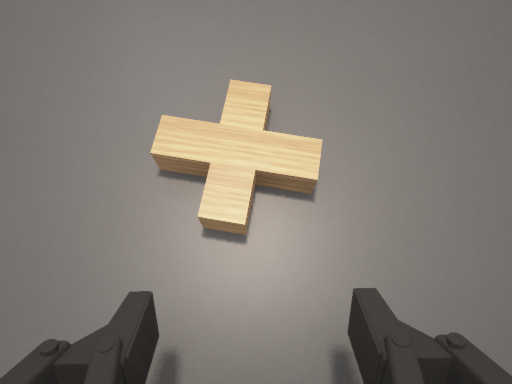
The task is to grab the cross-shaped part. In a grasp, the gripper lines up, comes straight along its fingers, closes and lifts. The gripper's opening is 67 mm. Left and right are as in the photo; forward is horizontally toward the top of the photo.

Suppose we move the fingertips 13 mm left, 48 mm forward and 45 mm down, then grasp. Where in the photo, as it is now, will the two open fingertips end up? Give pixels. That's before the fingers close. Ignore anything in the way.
[161, 216] and [293, 215]

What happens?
It's held firmly, and lifts cleanly.

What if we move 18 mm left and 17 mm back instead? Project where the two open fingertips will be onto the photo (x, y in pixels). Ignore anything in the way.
[94, 370] and [299, 366]

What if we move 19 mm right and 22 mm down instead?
[217, 316] and [383, 313]

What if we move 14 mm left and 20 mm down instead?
[134, 315] and [302, 313]

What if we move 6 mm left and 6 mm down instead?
[144, 314] and [330, 311]
